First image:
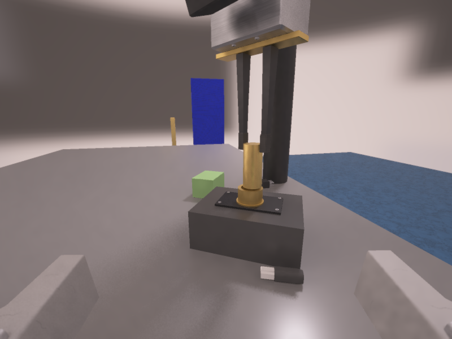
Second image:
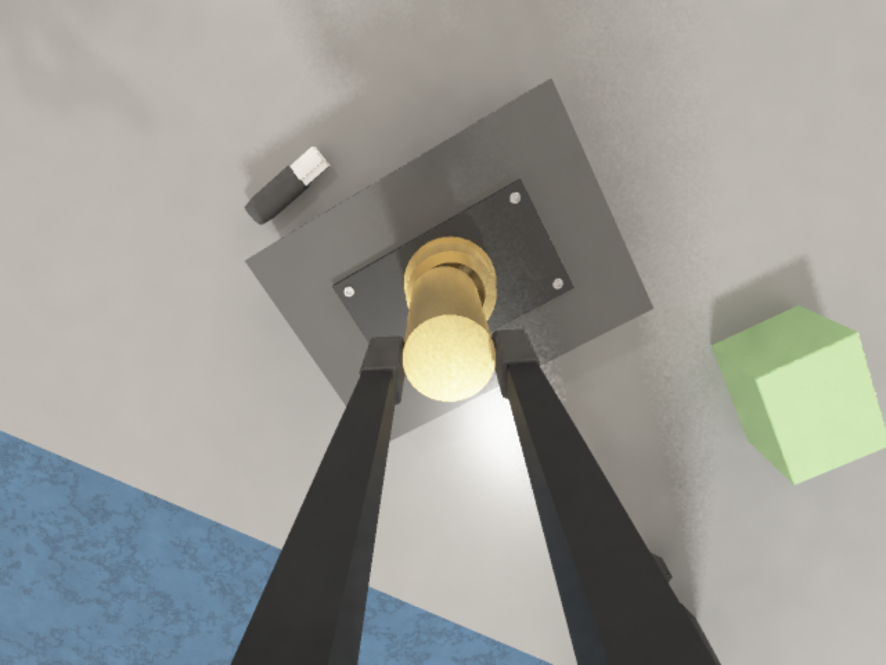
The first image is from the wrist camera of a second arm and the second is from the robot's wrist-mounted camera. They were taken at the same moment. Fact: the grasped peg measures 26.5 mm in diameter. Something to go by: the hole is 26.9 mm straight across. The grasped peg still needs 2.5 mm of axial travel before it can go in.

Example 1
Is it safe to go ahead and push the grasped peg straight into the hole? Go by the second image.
Not yet. Shift the grasped peg 2.8 mm to the right and 0.7 mm nearer to the camera. Then push it straight in.
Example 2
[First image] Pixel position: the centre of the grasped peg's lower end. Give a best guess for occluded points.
(252, 186)
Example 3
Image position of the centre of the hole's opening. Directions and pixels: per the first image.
(250, 187)
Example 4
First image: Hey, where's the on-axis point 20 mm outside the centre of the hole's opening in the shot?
(250, 174)
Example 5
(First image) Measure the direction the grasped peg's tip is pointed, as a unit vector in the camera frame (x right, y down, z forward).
[0.01, 0.97, 0.24]
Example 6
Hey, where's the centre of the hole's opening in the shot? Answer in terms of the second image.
(451, 295)
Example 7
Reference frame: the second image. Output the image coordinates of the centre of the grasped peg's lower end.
(444, 299)
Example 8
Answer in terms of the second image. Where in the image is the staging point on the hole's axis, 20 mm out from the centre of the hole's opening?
(452, 310)
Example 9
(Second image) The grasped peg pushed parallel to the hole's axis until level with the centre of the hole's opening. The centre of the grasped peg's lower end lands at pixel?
(444, 297)
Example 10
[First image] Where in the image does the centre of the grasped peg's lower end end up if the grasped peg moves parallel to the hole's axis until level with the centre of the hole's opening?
(252, 187)
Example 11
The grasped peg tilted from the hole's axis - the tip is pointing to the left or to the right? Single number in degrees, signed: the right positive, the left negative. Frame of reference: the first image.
0.4
